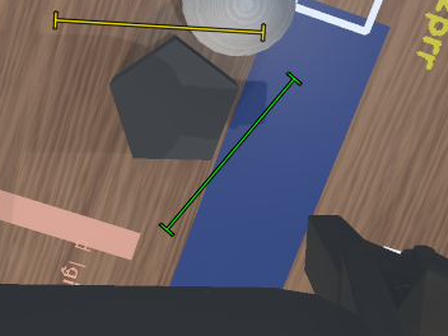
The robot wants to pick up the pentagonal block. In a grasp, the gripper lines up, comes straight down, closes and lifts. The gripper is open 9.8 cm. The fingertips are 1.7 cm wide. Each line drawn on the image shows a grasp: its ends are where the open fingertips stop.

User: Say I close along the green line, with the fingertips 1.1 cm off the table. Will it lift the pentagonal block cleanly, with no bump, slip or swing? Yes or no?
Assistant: No
